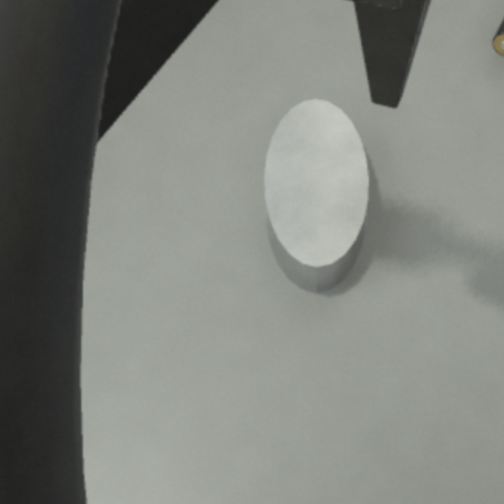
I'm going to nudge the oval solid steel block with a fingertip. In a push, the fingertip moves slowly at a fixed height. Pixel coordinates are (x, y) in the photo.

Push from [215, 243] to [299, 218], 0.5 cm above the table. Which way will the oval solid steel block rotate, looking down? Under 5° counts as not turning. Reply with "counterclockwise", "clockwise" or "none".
counterclockwise
